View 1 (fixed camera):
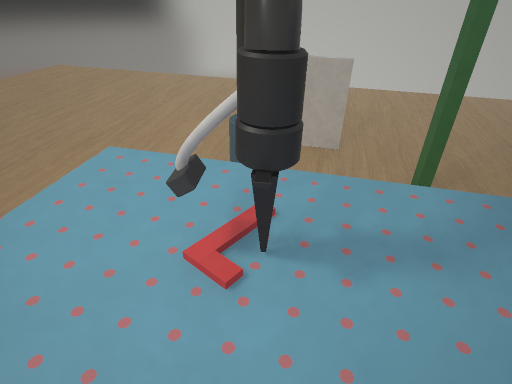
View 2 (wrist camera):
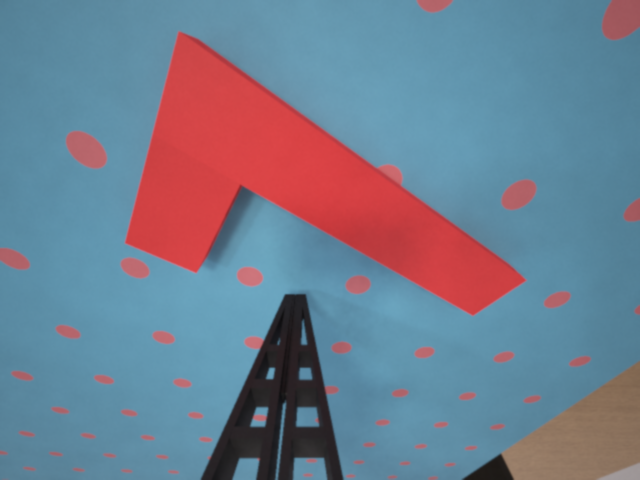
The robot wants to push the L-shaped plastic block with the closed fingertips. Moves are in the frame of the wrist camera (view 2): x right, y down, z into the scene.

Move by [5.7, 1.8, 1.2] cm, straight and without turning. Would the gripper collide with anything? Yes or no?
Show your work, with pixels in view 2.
Path of the gripper's tip: [295, 298] to [403, 326]
Height above the table: 0.7 cm to 0.7 cm
Nothing is in the way.
Answer: No

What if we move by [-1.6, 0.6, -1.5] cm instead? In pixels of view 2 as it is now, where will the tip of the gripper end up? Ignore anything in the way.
[254, 320]

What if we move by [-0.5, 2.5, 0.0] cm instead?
[284, 350]

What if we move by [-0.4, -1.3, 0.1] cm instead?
[287, 273]
